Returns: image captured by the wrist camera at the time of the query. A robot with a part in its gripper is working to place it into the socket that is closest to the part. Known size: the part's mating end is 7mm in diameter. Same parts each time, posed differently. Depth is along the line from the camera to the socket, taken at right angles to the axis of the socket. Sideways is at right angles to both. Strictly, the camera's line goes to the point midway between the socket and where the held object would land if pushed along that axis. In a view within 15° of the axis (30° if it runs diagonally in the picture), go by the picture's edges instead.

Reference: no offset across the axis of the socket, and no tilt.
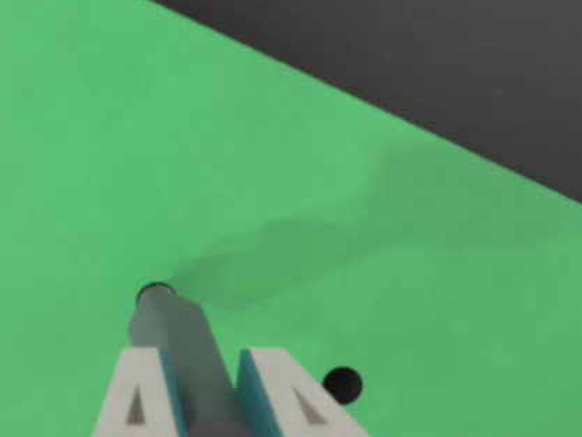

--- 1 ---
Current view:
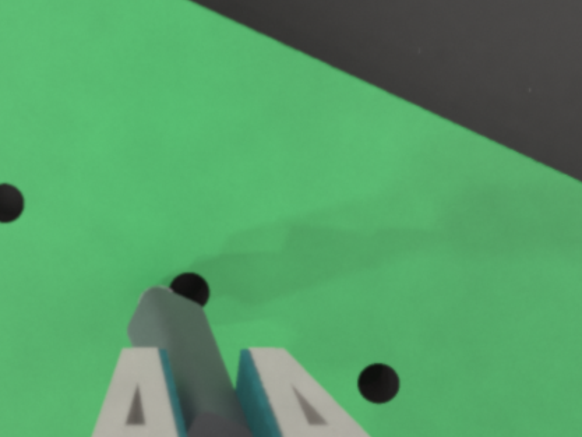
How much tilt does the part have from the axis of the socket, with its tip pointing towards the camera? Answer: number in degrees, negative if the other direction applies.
4.5

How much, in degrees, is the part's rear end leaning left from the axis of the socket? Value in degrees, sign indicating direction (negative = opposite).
-2.2

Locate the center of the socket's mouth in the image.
[189, 292]

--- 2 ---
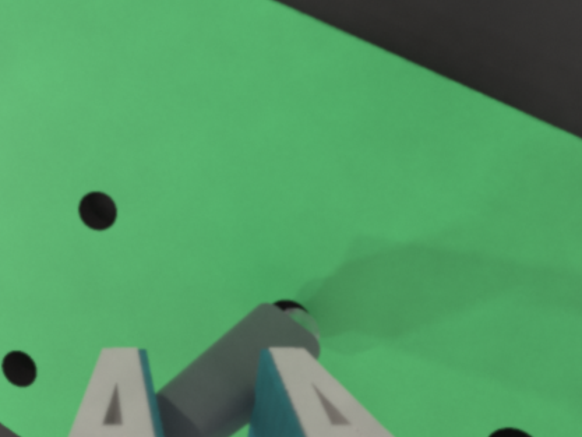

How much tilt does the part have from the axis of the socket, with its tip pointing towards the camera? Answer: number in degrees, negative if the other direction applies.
-1.5

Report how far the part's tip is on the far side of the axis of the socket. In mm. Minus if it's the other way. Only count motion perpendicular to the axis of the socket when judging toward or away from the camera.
0.1

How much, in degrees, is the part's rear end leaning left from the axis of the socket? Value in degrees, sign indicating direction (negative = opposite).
21.8

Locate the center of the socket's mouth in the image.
[287, 320]

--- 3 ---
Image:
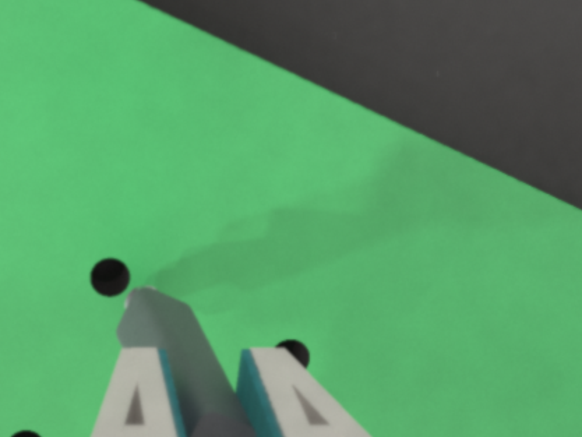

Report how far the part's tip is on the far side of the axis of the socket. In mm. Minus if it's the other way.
4.7

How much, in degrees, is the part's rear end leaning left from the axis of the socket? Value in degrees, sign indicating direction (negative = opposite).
-3.3

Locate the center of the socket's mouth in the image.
[110, 277]

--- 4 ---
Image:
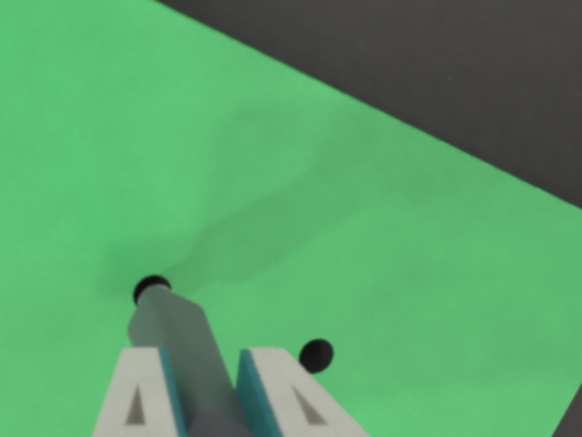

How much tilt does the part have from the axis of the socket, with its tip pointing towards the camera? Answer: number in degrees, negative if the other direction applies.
-9.2

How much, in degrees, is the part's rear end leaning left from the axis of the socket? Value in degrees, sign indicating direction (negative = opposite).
5.5

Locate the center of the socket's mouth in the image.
[152, 293]

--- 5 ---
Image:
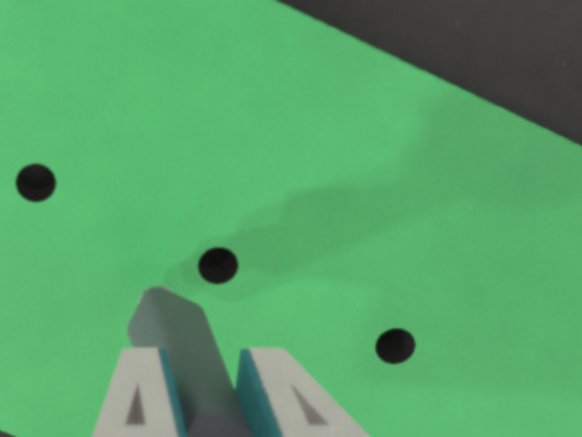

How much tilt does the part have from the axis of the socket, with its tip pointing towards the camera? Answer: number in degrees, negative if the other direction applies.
-4.3

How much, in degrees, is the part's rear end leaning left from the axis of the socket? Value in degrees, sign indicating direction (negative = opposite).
-3.6

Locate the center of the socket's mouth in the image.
[218, 265]

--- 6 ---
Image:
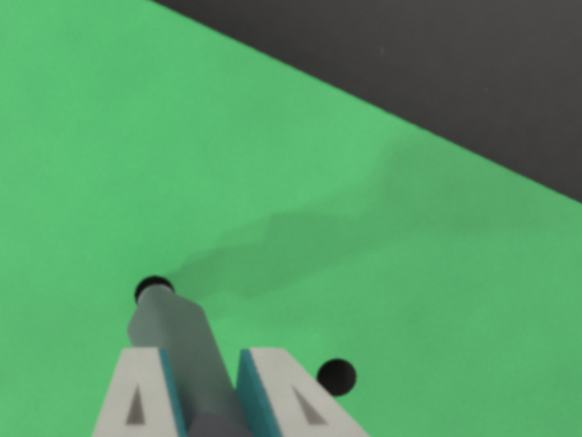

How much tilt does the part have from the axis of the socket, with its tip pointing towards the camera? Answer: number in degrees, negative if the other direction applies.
0.0

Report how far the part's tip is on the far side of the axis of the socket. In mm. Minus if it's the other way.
0.2

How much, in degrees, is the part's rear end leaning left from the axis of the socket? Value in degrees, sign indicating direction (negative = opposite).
0.0

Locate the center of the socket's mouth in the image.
[154, 295]

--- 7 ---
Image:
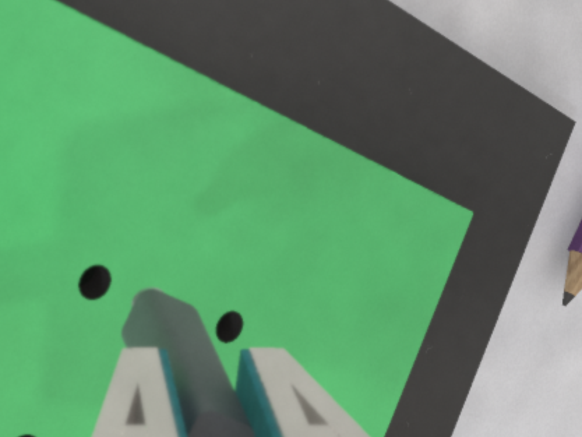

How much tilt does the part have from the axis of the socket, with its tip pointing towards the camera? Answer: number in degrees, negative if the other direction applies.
-16.4

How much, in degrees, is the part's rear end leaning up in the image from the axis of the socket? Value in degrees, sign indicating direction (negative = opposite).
-11.4

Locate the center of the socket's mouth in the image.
[95, 282]
